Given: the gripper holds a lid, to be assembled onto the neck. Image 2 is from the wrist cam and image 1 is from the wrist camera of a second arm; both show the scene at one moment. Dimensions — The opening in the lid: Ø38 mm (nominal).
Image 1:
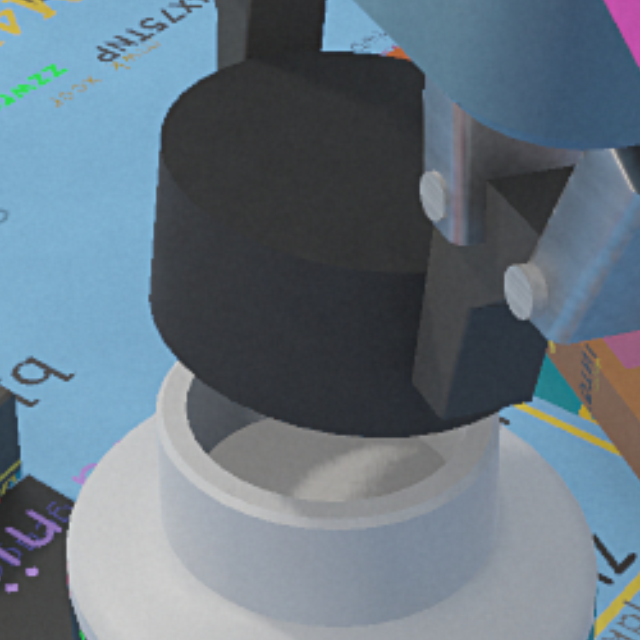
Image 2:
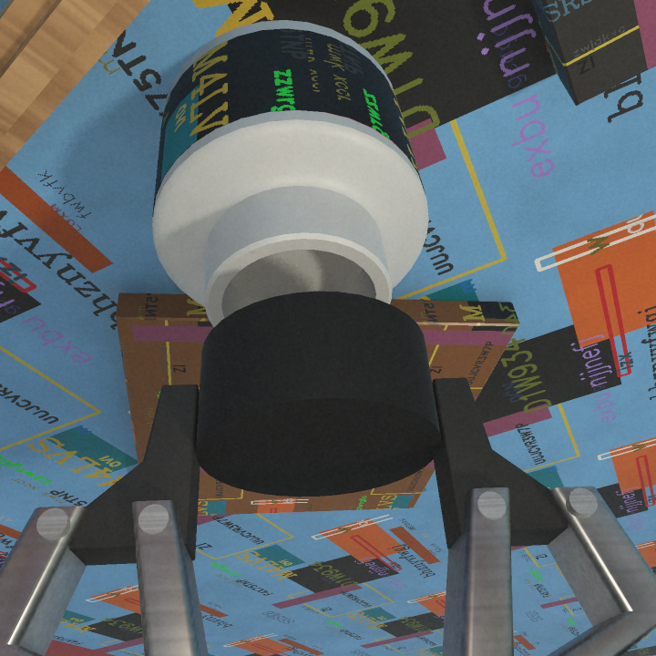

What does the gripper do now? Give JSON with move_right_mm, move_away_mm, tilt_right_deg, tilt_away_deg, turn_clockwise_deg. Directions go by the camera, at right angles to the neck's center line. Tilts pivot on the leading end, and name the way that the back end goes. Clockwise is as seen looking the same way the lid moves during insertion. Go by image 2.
{"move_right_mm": -1.8, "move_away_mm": -3.6, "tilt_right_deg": 3, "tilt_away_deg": -5, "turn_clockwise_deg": 0}
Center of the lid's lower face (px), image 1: (345, 309)
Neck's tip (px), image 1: (325, 405)
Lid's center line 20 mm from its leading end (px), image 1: (364, 153)
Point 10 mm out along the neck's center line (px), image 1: (324, 331)
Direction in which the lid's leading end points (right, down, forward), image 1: [-0.03, 0.91, 0.42]
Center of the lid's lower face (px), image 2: (314, 356)
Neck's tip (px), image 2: (299, 305)
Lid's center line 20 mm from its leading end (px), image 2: (319, 454)
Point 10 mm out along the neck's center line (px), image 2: (303, 345)
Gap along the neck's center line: 10.4 mm
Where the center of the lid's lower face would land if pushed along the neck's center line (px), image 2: (309, 315)
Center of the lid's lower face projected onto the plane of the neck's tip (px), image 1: (345, 386)
